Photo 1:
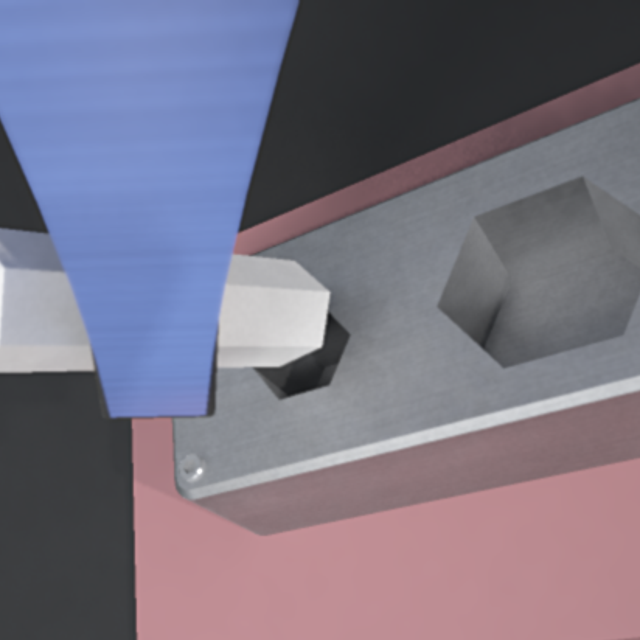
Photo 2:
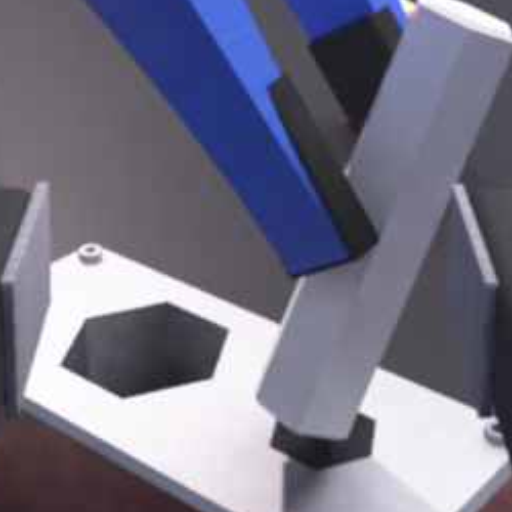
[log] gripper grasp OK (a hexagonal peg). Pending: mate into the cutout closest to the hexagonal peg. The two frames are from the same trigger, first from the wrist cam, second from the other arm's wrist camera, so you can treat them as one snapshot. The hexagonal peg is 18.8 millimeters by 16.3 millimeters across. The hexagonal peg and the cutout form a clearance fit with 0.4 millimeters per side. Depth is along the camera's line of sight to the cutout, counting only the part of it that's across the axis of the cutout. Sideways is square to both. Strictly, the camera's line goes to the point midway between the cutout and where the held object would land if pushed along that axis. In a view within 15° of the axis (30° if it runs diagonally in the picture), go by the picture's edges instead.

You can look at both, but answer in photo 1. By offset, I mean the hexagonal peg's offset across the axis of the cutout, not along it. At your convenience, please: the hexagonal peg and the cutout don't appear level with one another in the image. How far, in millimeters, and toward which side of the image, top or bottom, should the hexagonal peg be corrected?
Toward the bottom, 4 mm

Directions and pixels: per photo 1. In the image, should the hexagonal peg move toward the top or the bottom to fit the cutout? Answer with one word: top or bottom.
bottom

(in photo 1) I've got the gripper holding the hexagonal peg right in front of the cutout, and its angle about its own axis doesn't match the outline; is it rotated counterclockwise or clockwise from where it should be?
It's rotated 2° counterclockwise from where it should be.

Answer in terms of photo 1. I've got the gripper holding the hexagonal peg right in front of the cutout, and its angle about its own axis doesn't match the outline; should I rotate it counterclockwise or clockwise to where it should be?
Rotate it 2° clockwise.

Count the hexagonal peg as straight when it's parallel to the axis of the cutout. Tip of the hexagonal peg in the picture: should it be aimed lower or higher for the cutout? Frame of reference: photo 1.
lower

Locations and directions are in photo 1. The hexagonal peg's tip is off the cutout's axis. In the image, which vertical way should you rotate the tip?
Down
